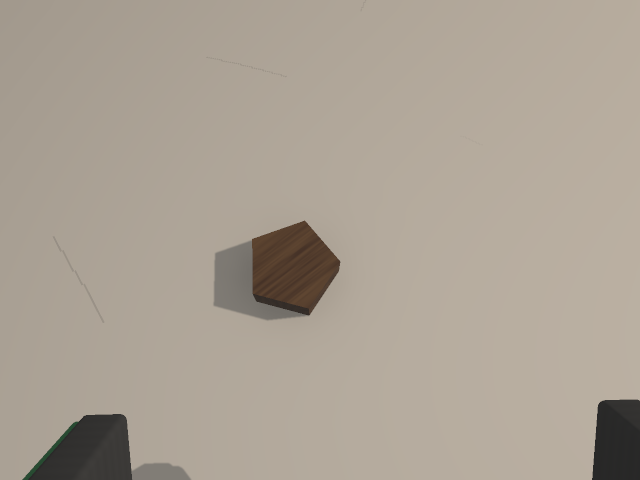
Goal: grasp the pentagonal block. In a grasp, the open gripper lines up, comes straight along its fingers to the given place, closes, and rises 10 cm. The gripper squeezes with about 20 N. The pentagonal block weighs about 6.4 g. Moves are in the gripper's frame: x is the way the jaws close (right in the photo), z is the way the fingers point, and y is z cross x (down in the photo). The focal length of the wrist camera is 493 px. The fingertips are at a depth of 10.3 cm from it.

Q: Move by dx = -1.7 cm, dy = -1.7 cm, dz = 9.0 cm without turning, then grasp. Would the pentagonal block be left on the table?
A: Yes

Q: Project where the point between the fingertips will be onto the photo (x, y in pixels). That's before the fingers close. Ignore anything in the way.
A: (293, 279)
